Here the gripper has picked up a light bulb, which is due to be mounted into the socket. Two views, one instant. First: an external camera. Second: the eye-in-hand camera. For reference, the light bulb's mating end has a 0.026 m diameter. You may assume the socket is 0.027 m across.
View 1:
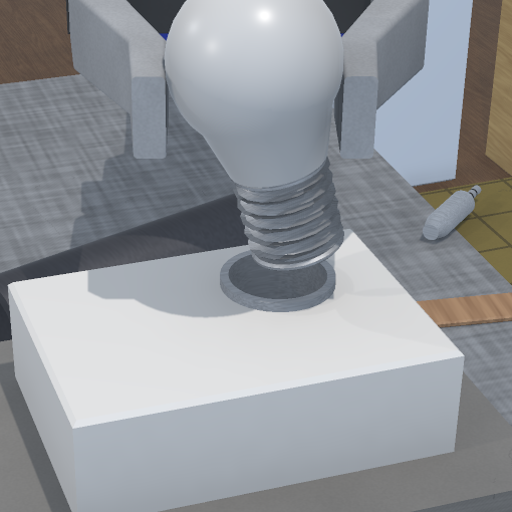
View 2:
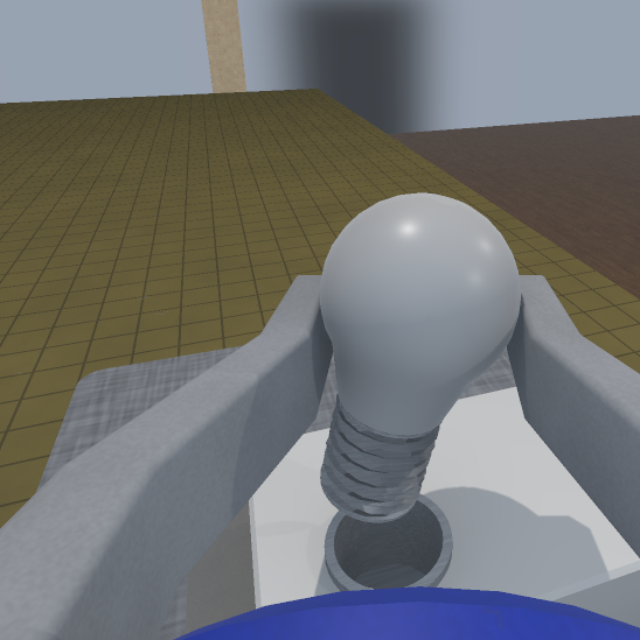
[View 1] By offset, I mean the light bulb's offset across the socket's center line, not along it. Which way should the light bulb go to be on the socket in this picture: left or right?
left

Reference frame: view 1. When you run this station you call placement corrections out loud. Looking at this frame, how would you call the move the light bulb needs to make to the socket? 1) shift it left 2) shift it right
1

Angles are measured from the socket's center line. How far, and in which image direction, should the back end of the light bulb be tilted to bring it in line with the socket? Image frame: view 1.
13° to the right

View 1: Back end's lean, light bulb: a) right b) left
b

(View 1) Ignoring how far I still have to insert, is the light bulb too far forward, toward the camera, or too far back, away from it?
It's too far forward.

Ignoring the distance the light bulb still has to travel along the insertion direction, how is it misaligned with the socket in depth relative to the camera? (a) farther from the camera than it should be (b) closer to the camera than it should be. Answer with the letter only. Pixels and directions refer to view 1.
b

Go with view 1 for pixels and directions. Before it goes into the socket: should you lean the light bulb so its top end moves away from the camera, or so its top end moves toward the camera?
away

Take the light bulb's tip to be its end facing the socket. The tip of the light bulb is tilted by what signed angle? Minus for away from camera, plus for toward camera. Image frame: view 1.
-3°

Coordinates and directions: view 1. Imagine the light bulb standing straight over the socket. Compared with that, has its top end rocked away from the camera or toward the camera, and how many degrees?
Toward the camera, 3 degrees.
